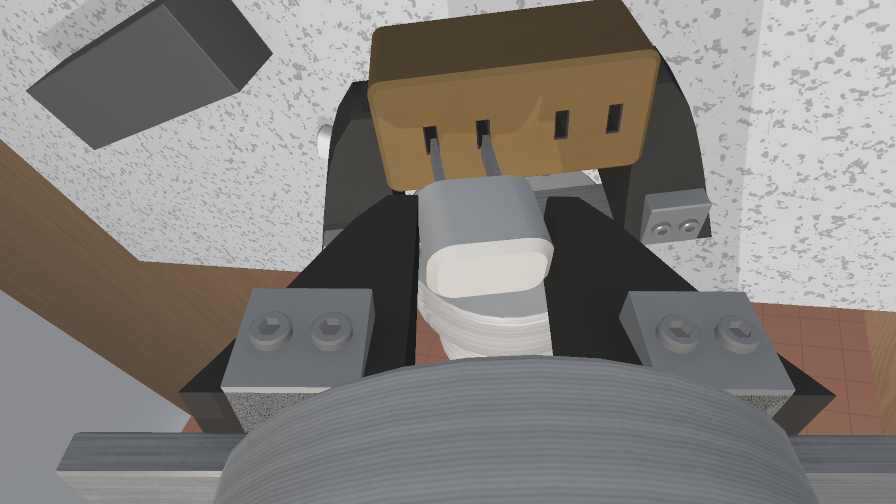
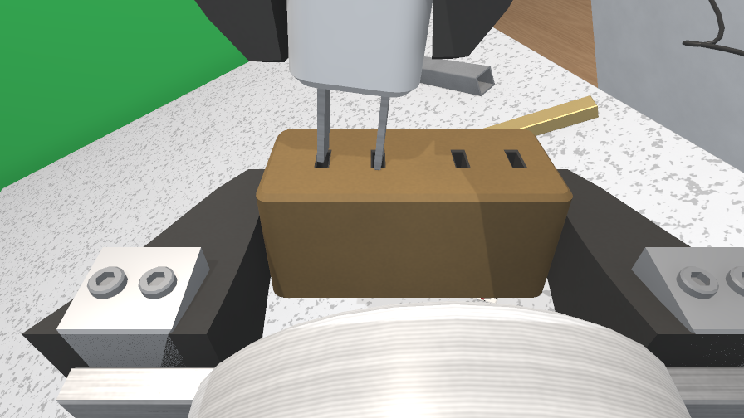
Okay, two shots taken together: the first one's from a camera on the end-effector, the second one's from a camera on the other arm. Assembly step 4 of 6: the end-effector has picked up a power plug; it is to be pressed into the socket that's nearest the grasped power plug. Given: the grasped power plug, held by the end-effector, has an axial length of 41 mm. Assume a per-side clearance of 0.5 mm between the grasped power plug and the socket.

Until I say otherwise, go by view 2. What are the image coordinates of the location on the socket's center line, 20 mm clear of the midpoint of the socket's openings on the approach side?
(347, 73)

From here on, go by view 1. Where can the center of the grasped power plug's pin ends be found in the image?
(458, 146)

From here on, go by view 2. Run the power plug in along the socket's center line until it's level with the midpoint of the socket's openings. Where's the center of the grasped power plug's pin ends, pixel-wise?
(350, 162)

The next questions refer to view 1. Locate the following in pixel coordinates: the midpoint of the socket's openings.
(457, 137)

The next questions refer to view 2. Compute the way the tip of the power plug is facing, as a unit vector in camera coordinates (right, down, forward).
[-0.08, 0.77, 0.63]

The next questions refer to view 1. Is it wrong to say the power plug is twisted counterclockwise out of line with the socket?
Yes

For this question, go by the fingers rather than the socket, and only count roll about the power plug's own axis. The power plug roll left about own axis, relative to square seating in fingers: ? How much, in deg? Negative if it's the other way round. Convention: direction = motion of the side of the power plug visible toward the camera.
-0.3

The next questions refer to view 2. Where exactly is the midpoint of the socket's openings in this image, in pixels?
(350, 158)

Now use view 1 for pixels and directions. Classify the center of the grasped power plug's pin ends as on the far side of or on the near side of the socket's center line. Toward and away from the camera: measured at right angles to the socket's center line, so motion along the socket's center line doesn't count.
far side

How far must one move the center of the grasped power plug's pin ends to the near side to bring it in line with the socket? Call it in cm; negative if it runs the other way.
0.20

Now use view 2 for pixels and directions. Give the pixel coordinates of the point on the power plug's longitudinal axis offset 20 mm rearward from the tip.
(356, 74)

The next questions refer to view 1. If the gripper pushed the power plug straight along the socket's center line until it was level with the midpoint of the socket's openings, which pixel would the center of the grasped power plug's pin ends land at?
(458, 144)

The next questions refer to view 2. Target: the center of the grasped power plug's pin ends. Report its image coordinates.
(350, 159)

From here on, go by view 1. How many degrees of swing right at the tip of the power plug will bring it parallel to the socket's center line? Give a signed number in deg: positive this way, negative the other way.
4.7

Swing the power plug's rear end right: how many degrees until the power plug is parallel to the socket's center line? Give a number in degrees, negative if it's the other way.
-4.7

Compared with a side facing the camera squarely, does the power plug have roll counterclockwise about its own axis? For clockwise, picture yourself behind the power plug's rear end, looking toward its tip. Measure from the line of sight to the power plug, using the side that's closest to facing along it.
no

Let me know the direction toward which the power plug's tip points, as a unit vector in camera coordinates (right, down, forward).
[-0.15, -0.75, 0.65]

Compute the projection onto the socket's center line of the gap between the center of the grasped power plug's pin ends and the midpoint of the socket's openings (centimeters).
0.08

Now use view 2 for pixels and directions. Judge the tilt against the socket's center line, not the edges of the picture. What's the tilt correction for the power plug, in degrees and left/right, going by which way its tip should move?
4.6° right

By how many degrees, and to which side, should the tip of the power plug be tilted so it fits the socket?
4.6° to the right
